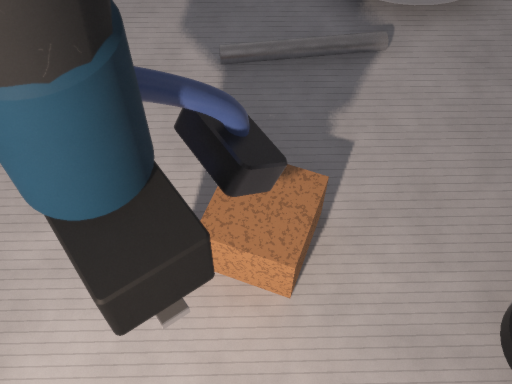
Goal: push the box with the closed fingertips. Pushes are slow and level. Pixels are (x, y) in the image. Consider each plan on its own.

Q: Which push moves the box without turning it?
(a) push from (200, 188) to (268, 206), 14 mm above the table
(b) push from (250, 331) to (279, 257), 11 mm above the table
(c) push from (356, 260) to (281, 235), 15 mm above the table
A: (c)

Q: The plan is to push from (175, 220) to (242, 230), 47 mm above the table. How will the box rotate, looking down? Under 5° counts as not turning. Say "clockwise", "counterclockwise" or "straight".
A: counterclockwise

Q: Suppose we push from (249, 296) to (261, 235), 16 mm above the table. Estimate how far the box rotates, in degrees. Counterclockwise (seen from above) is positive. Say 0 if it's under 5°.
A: 0

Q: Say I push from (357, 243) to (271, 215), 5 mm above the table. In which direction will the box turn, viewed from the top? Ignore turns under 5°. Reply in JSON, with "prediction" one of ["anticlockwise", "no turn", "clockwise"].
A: {"prediction": "anticlockwise"}

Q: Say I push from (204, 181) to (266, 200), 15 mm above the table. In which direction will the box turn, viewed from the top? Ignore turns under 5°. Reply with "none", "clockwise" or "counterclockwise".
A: clockwise

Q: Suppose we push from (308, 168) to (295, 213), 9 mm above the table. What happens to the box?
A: It slides, and turns clockwise by about 15° (seen from above).

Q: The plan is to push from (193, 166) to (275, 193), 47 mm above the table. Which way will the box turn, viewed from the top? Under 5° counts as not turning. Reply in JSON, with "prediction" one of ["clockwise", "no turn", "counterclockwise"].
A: {"prediction": "clockwise"}

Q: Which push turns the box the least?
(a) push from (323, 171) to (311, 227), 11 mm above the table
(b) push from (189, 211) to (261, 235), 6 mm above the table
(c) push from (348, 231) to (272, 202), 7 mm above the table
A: (b)

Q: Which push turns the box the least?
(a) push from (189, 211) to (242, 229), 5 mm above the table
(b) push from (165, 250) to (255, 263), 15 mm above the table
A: (a)
